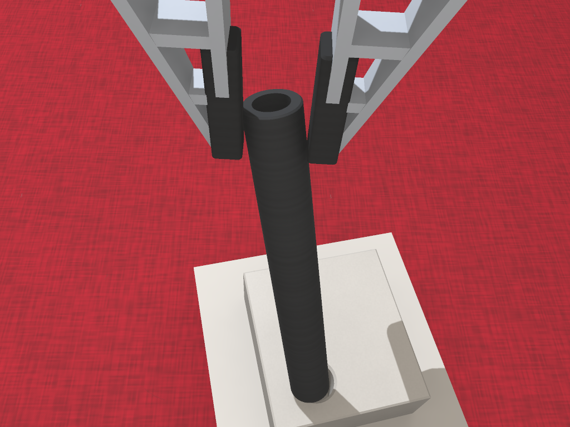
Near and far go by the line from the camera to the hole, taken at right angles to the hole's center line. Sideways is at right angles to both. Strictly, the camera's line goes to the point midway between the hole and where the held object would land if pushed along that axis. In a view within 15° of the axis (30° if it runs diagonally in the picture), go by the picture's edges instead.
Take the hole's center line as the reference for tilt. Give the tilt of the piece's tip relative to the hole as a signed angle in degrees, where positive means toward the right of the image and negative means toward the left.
+14°
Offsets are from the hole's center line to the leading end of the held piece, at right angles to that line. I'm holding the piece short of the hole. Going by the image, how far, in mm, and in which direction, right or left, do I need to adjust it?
1 mm, right
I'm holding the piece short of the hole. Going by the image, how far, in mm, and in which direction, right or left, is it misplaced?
1 mm, left
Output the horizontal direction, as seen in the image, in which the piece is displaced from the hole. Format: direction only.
left
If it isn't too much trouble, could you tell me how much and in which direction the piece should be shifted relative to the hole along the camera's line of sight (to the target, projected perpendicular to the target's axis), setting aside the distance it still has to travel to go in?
3 mm away from the camera
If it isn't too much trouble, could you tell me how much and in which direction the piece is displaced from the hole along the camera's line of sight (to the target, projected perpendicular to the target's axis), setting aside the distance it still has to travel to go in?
3 mm toward the camera
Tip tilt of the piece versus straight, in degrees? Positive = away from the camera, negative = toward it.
-13°
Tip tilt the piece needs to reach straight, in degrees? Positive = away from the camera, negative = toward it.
+13°
